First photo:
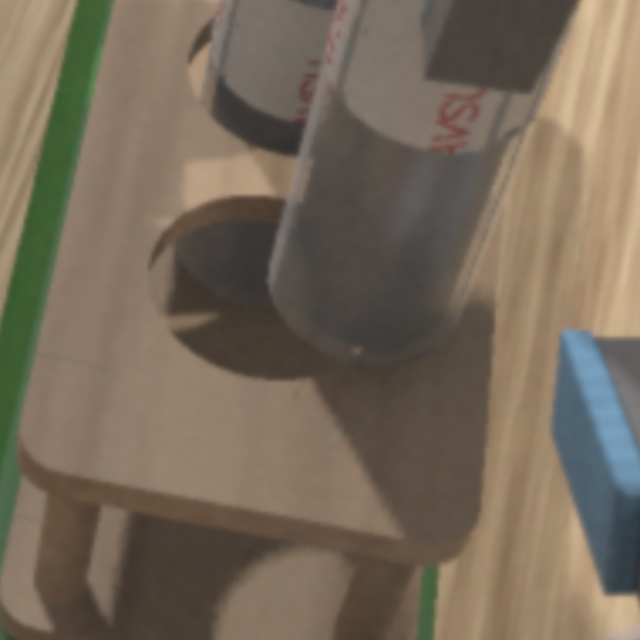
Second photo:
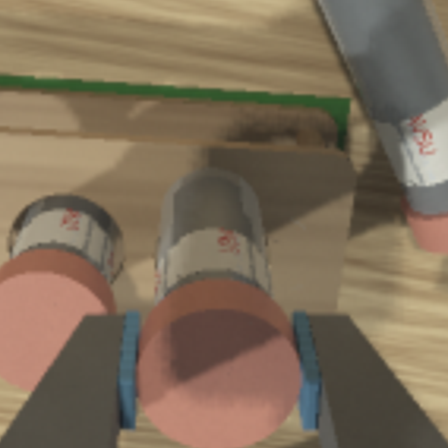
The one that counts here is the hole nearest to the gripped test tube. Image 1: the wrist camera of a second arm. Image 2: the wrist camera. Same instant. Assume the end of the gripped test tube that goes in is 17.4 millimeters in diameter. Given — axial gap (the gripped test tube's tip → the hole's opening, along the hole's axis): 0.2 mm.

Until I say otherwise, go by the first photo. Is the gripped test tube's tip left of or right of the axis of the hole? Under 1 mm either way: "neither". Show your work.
Tip at (363, 294), hole at (265, 285)
Gap along the axis ≈ 0.2 mm
Pushed straight in, it lands at (363, 295)
Its miss has a component of 96.3 px right
Scale that way ≈ 11.29 px/mm
Offset = 96.3 / 11.29 = 8.5 mm
So: right
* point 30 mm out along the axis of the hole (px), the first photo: (328, 44)
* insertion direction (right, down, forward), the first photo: [-0.12, 0.57, 0.82]
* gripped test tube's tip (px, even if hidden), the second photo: (210, 213)
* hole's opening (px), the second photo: (211, 258)
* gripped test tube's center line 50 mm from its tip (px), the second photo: (216, 351)
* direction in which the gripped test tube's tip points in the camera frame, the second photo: [0.00, -0.49, 0.87]
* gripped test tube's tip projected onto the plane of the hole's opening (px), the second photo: (210, 212)
